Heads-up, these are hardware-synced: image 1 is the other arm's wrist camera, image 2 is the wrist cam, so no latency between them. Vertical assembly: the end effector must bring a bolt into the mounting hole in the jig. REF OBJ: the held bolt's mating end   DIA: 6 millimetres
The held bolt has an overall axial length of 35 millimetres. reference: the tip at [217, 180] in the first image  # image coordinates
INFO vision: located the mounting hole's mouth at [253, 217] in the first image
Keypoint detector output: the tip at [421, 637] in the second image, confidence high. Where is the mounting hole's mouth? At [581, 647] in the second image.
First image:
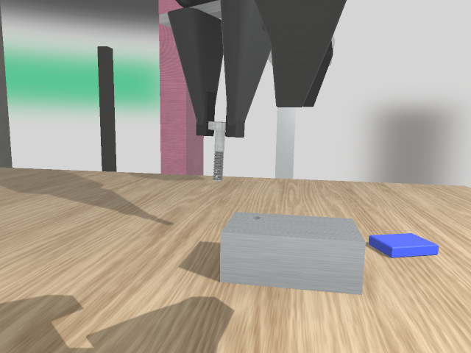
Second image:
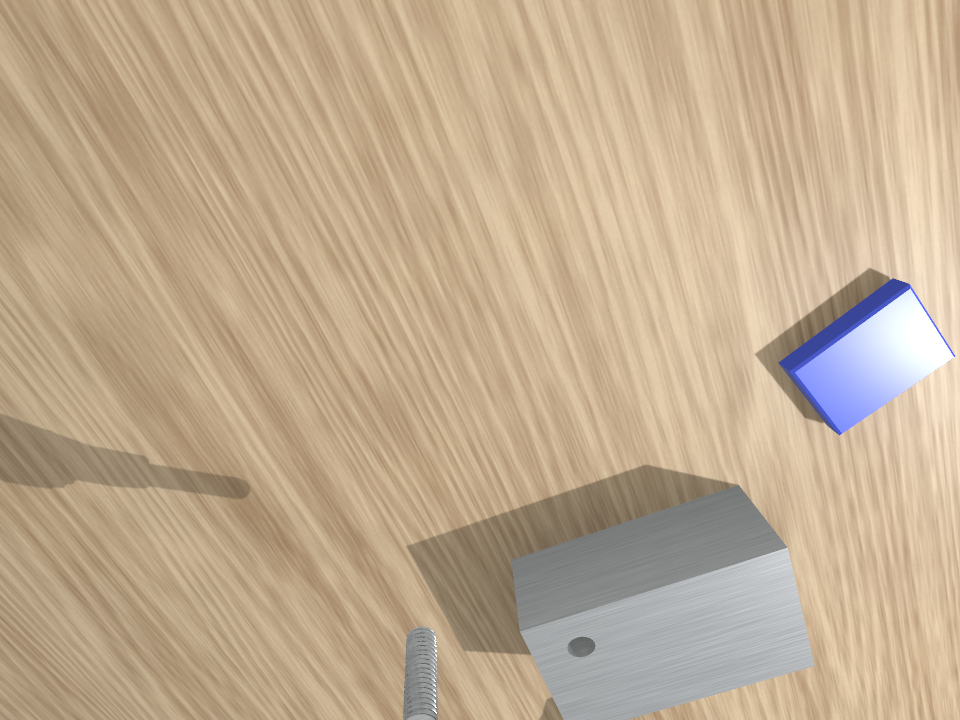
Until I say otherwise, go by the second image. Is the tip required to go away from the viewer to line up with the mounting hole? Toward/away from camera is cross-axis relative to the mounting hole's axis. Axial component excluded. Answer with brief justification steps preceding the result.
The second image: tip at [421, 637], mounting hole at [581, 647]
The first image: tip at [217, 180], mounting hole at [253, 217]
Let g be the gap along the axis, d the offset away from the second image's camera, and s the offset to the right in the second image
s ≈ -33.7 mm
In the second image it looks -7.1 mm out along the axis: 0.77 g + 0.64 d + 0.09 s = -7.1
In the first image it looks 21.7 mm out along the axis: 0.97 g - 0.24 d - 0.1 s = 21.7
Solving: g = 13.4 mm, d = -22.4 mm
Answer: Yes
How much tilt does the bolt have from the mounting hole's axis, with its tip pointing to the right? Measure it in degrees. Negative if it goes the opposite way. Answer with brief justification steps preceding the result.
Tip at [421, 637]
10 mm back along its center line: [420, 683]
If it were straight, that would be at [417, 683]
The difference has a component of 2.9 px to the right
At about 5.56 px/mm, that's 2.9 / 5.56 = 0.5 mm
Its back end leans asin(0.5 / 10) = 3° that way, so its tip points to the left
Answer: -3
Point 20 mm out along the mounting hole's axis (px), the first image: [254, 179]
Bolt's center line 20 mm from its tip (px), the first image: [219, 147]
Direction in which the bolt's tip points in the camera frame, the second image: [-0.08, -0.38, 0.92]
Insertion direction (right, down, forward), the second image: [-0.03, -0.38, 0.92]
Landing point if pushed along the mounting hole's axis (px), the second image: [425, 585]
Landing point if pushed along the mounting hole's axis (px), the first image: [217, 202]
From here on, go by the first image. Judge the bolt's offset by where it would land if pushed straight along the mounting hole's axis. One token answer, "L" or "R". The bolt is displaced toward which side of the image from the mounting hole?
L
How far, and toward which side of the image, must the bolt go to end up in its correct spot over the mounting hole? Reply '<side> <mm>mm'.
right 20.4mm
